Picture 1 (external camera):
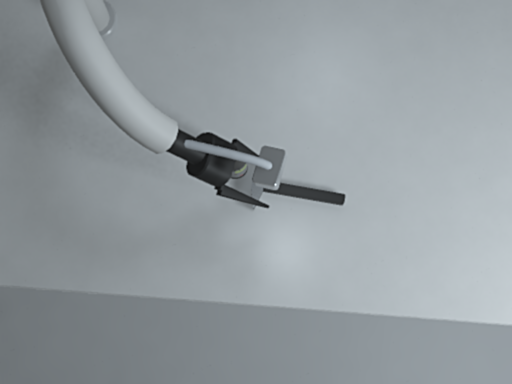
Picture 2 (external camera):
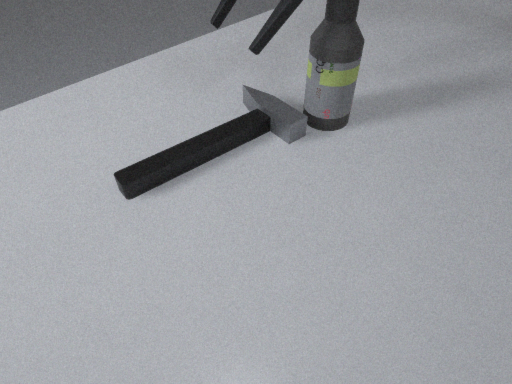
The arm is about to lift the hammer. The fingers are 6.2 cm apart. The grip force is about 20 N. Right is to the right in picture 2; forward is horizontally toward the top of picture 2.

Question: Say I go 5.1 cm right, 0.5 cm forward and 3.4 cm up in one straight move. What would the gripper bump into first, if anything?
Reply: Nothing
